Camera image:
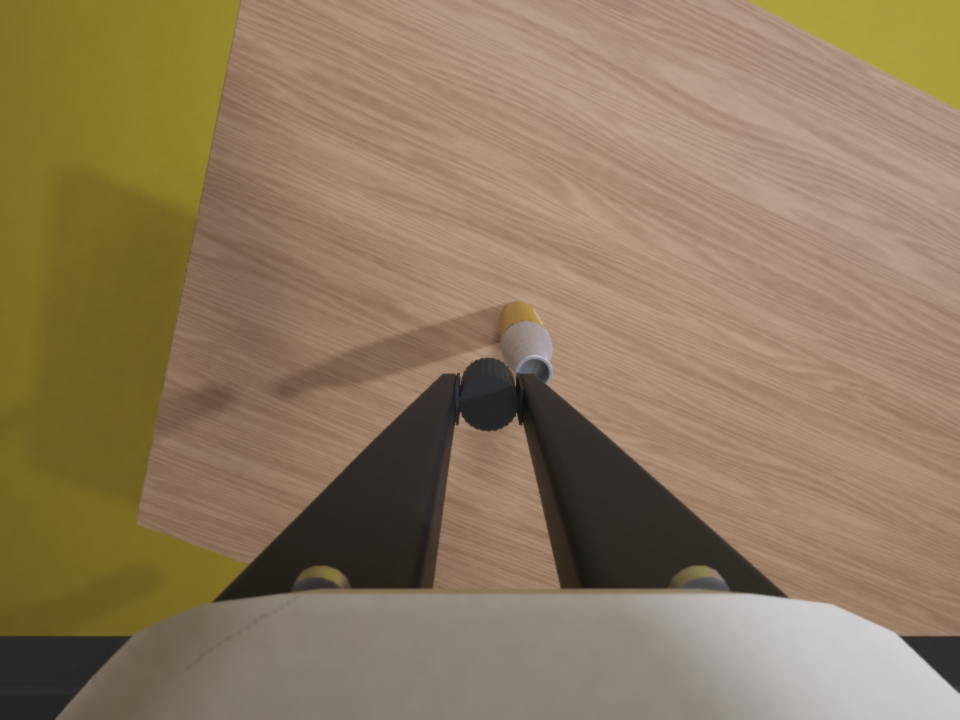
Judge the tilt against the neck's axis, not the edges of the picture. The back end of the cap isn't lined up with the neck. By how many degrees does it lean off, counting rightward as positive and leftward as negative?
+2°

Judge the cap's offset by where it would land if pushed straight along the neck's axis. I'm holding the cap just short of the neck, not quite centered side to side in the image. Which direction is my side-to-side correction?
Rightward.

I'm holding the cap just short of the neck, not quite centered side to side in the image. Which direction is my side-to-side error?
Leftward.

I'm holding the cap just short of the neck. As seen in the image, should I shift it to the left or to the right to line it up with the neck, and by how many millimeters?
To the right, 17.5 mm

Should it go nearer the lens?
No

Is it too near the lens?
Yes

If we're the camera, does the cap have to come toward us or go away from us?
away from us
